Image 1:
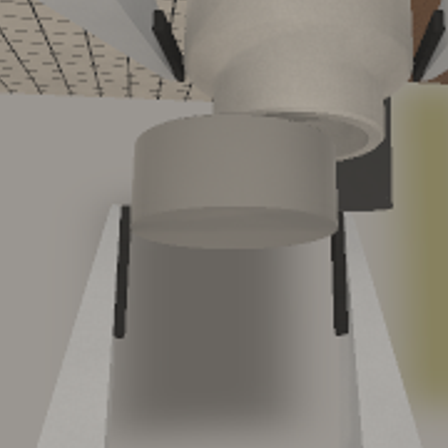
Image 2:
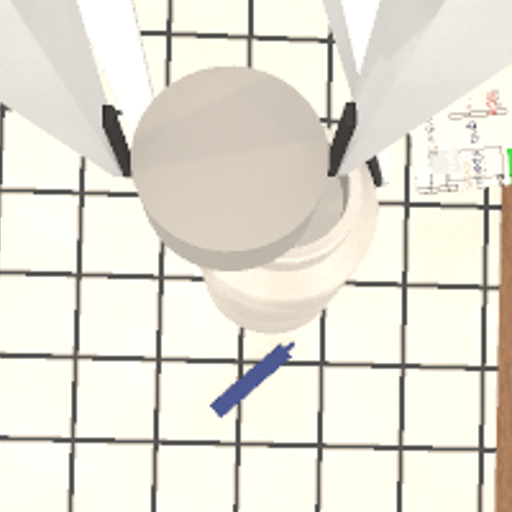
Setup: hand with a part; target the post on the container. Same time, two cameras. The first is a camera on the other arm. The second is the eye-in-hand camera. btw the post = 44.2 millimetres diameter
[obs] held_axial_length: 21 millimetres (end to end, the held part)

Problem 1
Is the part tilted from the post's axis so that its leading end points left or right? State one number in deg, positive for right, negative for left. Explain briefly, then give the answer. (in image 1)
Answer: Leading end at (236, 150)
20 mm back along its center line: (235, 228)
If it were straight, that would be at (233, 229)
The difference has a component of 1.9 px right
At about 4.13 px/mm, that's 1.9 / 4.13 = 0.5 mm
Its back end leans asin(0.5 / 20) = 1° that way, so its leading end points left
=> -1

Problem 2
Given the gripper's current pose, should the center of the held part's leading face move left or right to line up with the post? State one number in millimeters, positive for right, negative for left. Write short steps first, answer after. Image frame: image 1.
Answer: Leading end at (236, 150), post at (298, 141)
Gap along the axis ≈ 3.4 mm
Pushed straight on, it lands at (236, 137)
Its miss has a component of 61.9 px left
Scale that way ≈ 3.92 px/mm
Offset = 61.9 / 3.92 = 15.8 mm
=> 15.8
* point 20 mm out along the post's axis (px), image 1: (298, 217)
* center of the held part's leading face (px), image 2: (230, 185)
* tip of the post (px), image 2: (285, 186)
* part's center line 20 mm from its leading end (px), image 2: (229, 156)
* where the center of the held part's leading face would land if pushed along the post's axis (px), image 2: (230, 189)

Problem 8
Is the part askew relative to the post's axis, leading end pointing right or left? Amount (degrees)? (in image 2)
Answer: left, 1°

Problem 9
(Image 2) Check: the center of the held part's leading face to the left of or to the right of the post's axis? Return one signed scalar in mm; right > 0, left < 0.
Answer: -15.7
